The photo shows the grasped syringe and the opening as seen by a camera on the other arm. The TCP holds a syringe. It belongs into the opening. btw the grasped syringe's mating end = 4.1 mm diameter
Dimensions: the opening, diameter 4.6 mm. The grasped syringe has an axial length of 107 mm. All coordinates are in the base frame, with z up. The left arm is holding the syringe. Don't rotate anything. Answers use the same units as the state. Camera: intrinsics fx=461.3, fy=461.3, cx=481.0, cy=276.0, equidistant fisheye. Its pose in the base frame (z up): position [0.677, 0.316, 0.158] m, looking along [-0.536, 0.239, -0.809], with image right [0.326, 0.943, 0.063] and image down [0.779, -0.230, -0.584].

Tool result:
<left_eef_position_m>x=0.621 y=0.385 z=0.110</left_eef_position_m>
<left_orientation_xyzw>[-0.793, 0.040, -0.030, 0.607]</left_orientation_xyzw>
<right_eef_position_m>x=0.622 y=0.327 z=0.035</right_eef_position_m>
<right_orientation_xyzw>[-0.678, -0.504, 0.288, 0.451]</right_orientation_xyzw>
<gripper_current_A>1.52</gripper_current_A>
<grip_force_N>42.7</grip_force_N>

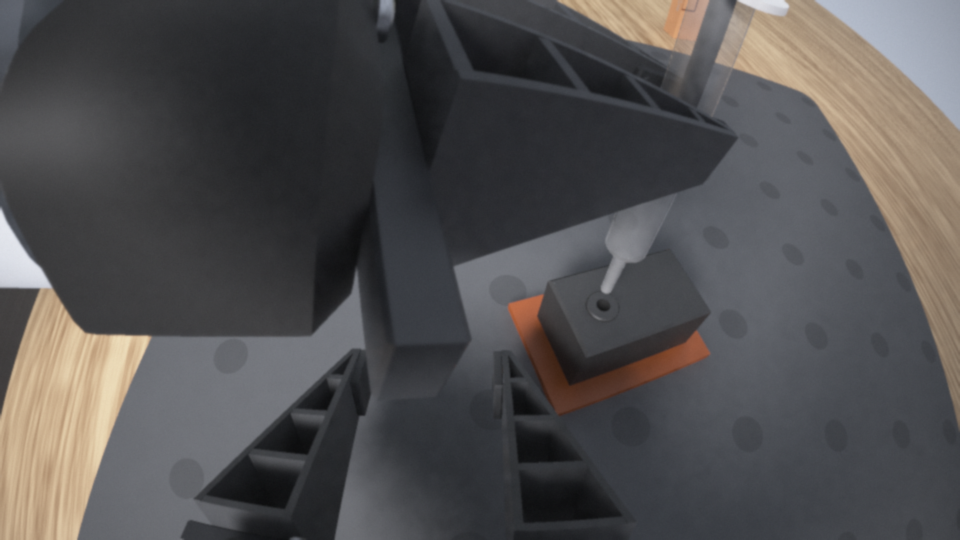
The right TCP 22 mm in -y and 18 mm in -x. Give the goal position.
x=0.604 y=0.305 z=0.035
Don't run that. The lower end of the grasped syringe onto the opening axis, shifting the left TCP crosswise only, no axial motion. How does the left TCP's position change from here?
x=0.001 y=0.002 z=0.000
